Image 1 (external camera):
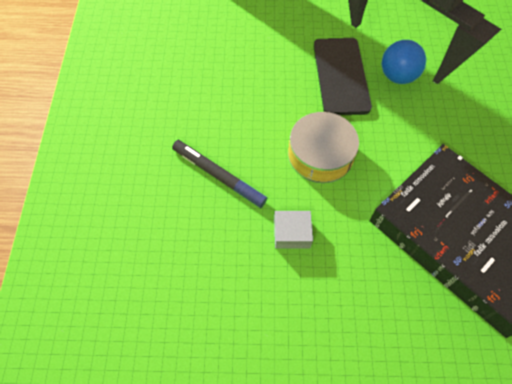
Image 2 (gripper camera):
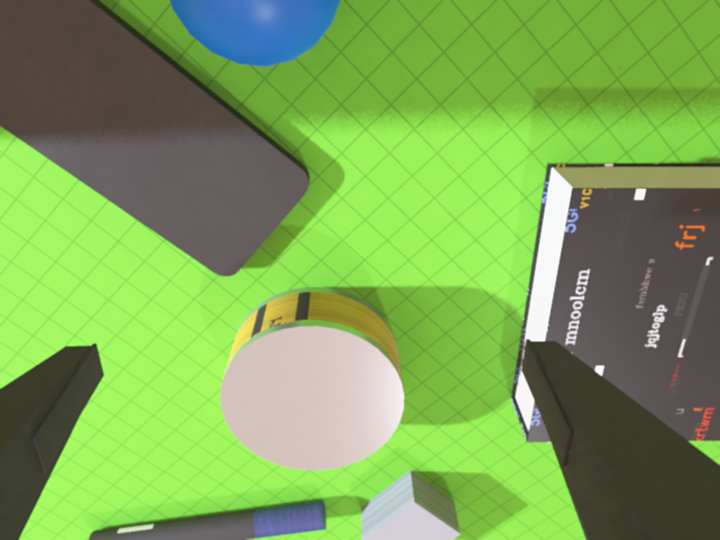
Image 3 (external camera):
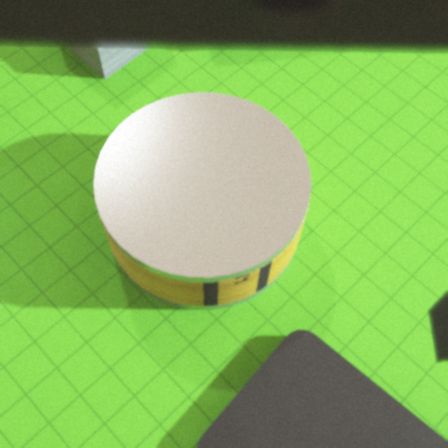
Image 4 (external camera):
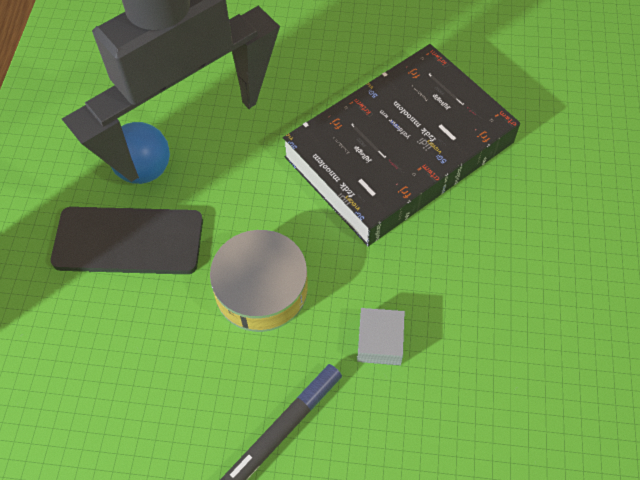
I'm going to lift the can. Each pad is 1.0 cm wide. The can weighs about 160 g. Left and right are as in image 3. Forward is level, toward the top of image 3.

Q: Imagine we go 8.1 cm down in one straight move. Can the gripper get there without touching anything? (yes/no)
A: yes
